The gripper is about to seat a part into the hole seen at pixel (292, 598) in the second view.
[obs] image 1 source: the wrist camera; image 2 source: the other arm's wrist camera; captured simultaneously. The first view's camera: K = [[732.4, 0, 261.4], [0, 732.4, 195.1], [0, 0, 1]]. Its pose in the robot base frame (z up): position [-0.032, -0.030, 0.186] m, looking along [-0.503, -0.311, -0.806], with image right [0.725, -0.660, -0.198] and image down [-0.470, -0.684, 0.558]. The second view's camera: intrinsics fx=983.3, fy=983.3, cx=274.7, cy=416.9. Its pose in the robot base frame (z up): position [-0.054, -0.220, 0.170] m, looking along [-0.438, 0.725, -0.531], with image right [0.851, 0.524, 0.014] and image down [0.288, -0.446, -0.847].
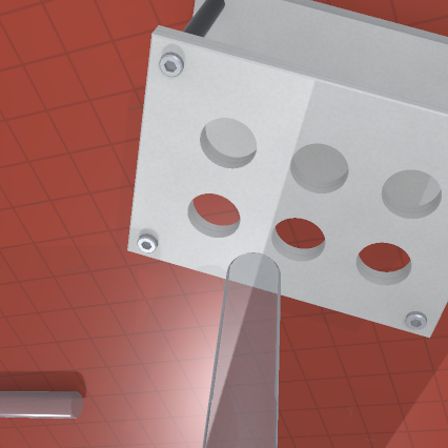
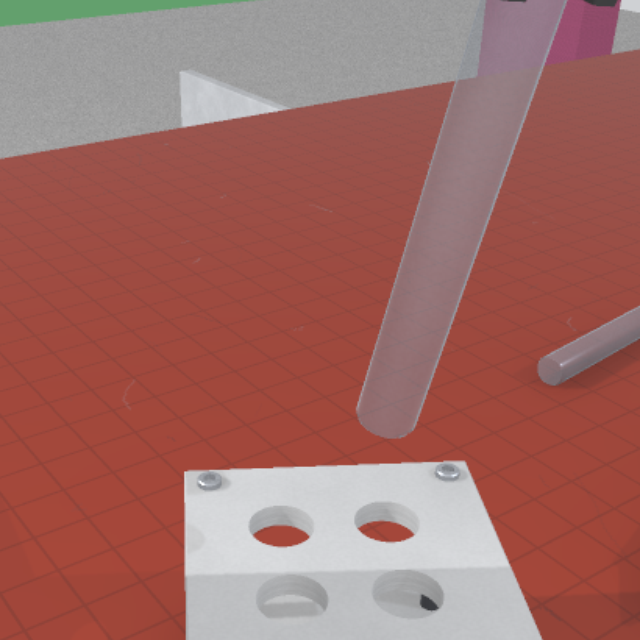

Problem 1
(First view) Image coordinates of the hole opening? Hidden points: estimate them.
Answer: (298, 240)

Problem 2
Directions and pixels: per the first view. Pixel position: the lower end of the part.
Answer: (253, 273)

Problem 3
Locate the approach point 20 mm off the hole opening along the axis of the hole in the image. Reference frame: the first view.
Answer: (284, 293)

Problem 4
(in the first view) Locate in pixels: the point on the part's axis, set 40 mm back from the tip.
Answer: (242, 420)

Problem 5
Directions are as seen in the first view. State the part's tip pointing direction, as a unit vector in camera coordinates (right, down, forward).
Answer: [0.03, -0.46, 0.89]

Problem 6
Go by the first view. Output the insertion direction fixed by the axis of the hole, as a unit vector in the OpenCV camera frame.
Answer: [0.20, -0.56, 0.81]

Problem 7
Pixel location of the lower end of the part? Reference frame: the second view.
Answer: (384, 420)

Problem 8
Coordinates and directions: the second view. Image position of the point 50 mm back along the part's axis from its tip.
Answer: (471, 156)

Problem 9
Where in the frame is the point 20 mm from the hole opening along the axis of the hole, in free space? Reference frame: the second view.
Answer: (294, 513)

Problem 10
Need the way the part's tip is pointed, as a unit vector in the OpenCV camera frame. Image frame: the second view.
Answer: [-0.18, 0.76, 0.62]

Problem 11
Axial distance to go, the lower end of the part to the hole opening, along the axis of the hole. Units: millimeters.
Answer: 34.2 mm

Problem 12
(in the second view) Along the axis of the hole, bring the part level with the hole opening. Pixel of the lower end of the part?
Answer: (371, 569)

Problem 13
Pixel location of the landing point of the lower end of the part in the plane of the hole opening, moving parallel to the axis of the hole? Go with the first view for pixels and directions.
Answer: (283, 180)

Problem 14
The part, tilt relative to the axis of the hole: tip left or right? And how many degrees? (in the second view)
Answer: Left, 10°

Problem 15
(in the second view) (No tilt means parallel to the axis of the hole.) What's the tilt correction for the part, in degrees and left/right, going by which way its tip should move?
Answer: 10° right

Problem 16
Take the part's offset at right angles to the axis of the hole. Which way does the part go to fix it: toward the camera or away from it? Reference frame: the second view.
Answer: Toward the camera, 9.9 mm.

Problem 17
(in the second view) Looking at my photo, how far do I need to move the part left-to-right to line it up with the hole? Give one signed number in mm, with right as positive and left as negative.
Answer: -14.8 mm

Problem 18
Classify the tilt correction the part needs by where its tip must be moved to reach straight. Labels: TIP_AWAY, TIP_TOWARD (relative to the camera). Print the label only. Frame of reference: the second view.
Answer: TIP_TOWARD
